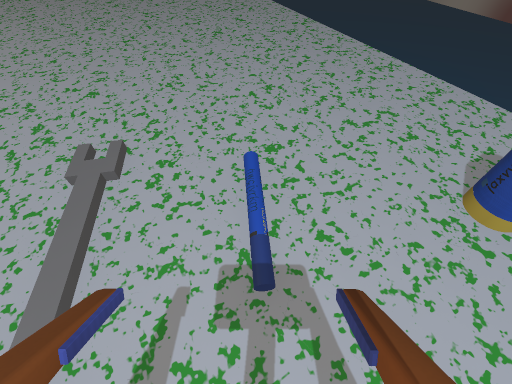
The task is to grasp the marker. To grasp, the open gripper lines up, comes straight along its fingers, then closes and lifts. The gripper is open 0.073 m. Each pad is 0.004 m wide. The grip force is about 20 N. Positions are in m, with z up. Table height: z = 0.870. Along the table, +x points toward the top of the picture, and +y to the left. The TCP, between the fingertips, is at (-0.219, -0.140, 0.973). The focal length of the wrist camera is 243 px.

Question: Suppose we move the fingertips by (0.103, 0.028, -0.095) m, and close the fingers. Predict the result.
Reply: A finger hits the marker on the way in.
